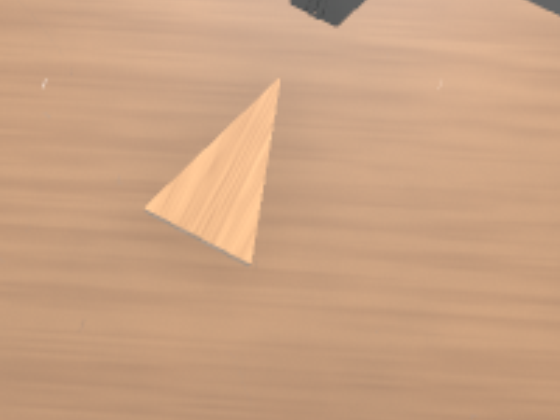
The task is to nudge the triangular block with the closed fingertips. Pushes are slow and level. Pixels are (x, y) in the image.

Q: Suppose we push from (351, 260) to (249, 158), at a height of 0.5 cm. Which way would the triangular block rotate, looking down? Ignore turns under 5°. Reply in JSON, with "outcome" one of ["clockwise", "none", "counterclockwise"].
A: {"outcome": "counterclockwise"}
